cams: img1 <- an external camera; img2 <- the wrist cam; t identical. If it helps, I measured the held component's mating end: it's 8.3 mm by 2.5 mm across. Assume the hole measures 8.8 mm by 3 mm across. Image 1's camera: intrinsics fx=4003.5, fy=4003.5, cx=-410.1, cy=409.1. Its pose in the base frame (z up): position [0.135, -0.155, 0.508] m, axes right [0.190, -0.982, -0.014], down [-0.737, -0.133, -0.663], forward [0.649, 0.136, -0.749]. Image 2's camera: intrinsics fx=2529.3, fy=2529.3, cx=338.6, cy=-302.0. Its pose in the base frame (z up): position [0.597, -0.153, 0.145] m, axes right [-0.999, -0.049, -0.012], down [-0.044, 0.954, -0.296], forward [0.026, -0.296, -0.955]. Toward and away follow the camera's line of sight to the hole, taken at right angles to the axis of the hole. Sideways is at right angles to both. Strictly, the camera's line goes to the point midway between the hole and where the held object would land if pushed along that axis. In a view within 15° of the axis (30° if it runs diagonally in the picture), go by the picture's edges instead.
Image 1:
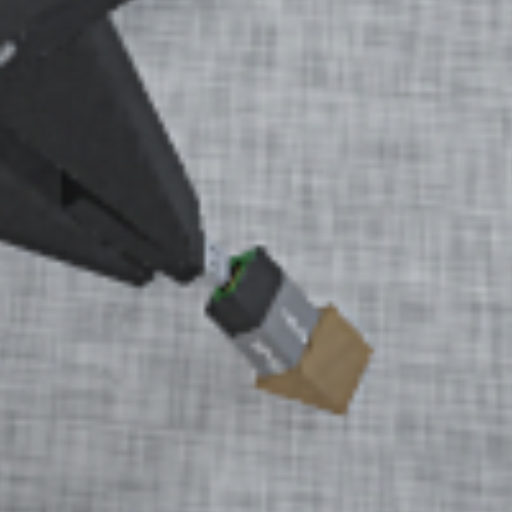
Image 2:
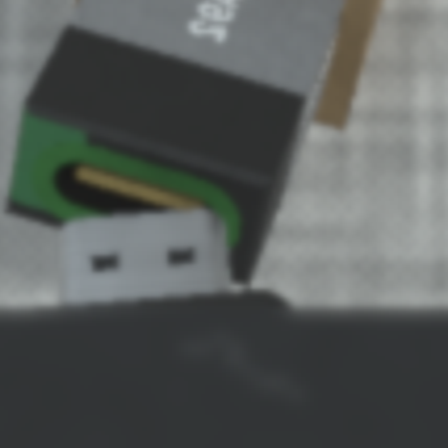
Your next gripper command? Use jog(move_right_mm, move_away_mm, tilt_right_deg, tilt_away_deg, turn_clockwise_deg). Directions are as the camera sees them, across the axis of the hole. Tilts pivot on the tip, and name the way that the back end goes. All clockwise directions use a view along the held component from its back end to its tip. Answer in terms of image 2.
jog(-0.9, 0.9, -19, 2, 11)

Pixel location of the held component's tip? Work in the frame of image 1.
(222, 268)

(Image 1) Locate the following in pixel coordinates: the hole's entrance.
(231, 276)

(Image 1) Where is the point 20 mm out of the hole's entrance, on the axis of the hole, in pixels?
(157, 194)

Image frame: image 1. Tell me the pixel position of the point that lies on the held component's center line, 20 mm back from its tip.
(137, 217)

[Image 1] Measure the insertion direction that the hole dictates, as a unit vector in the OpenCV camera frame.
[0.66, 0.68, 0.31]

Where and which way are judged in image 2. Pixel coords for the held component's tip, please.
(141, 229)

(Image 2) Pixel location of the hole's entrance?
(135, 201)

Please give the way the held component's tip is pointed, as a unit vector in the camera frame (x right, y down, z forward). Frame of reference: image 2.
[-0.11, -0.54, 0.83]

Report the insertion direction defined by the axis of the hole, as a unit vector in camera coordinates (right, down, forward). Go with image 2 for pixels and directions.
[0.22, -0.45, 0.86]

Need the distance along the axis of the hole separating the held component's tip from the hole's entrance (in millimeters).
2.7 mm

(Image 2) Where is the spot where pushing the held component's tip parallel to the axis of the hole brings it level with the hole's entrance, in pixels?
(156, 195)

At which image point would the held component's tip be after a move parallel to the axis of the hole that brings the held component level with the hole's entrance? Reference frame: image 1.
(232, 279)

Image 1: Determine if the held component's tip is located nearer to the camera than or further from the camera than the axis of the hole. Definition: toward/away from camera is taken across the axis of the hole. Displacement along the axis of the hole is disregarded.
Nearer
